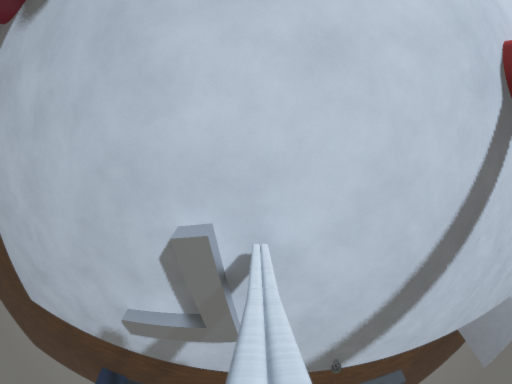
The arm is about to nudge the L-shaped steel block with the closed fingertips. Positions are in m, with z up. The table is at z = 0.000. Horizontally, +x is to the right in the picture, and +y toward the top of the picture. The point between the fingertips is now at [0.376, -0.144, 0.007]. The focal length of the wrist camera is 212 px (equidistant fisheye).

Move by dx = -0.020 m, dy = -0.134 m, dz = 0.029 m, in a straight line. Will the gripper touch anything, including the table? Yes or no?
No

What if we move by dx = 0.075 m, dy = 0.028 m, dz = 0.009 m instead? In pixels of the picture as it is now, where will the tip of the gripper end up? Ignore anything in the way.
[376, 218]
